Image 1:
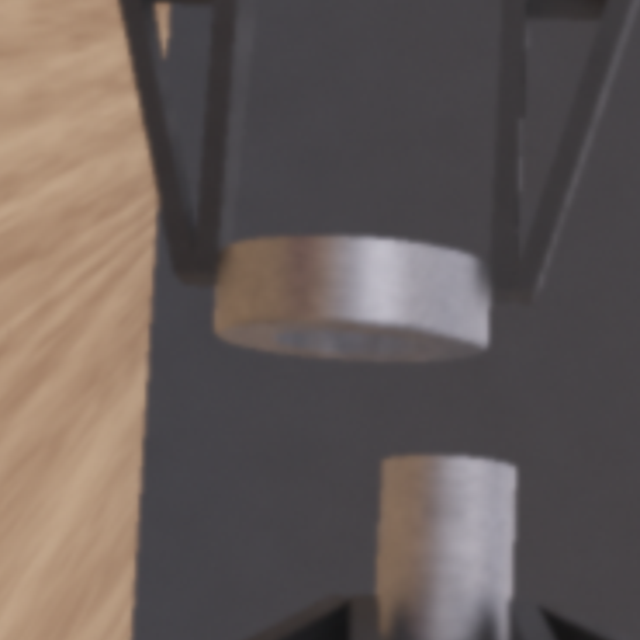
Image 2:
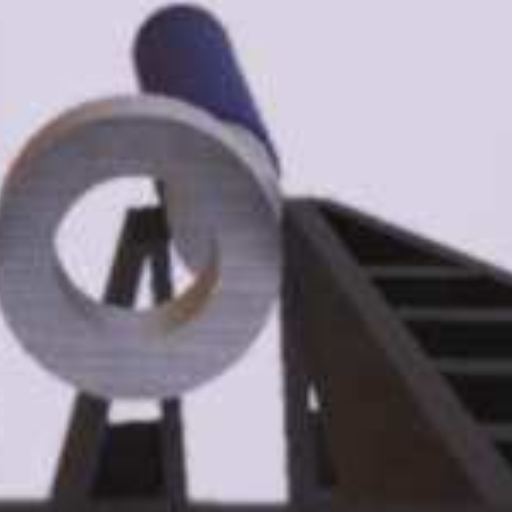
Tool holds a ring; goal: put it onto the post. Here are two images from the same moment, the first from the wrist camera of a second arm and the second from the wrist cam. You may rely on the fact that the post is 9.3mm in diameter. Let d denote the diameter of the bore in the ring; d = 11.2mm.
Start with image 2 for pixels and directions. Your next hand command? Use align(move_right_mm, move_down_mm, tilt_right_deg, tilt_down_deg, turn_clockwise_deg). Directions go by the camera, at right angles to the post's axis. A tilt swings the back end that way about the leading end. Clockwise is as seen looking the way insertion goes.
align(7.6, 2.1, 0, -3, 0)
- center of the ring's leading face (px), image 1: (350, 342)
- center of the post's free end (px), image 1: (448, 465)
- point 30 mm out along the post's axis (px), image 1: (466, 57)
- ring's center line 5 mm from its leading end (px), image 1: (354, 274)
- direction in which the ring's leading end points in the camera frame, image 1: [-0.06, 0.96, -0.27]
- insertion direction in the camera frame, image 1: [-0.06, 0.94, -0.32]
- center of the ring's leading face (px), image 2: (133, 230)
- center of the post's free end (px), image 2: (232, 228)
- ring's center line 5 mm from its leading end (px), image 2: (136, 254)
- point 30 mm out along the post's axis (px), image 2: (270, 361)
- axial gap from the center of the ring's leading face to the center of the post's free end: 8.7 mm
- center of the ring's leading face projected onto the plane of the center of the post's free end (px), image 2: (130, 199)
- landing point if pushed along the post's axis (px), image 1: (342, 464)
